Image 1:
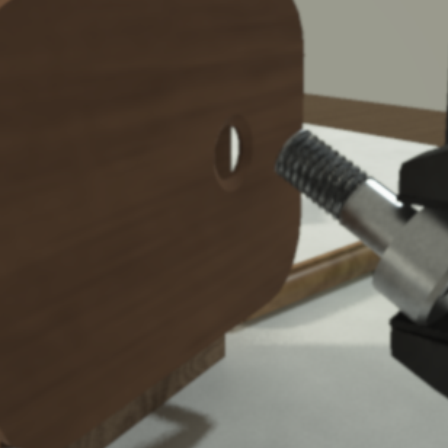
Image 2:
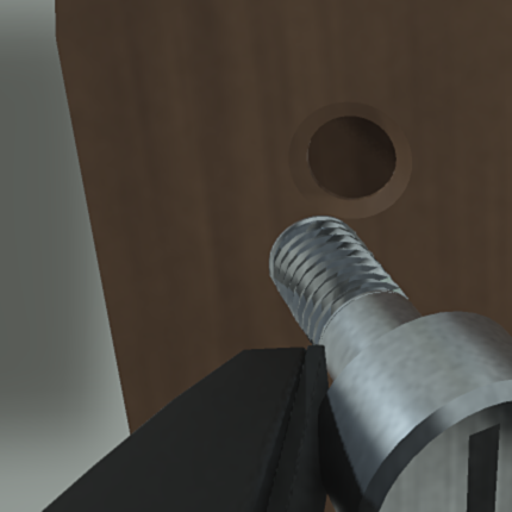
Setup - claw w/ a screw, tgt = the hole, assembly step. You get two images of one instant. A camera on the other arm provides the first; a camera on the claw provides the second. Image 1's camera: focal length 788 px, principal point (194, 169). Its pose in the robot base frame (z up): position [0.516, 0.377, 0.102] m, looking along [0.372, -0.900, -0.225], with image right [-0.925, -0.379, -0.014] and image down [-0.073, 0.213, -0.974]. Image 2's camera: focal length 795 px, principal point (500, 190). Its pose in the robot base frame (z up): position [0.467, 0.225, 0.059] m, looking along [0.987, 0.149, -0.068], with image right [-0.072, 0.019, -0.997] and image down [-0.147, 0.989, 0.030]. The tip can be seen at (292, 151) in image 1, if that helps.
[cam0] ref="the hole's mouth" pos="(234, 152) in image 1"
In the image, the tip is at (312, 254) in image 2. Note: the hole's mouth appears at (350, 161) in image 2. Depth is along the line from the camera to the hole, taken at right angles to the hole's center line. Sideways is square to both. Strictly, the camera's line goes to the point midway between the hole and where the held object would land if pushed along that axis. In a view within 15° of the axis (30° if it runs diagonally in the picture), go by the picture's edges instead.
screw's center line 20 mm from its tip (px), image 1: (379, 218)
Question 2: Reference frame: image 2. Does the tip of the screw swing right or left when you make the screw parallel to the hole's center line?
right
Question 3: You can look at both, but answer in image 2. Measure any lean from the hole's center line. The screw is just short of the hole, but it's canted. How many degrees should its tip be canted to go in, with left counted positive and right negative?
-28.4°
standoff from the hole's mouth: 15.3 mm
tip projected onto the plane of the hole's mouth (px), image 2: (330, 205)
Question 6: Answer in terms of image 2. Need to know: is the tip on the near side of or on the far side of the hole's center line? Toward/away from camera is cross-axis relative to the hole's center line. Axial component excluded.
far side
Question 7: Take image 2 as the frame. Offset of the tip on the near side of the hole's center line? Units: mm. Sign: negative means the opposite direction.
-6.3
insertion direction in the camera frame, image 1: [-0.84, -0.11, 0.53]
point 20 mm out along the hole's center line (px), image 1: (329, 163)
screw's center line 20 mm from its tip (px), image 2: (388, 362)
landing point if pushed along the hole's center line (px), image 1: (218, 143)
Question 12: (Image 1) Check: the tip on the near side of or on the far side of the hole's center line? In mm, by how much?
6.1 mm to the near side
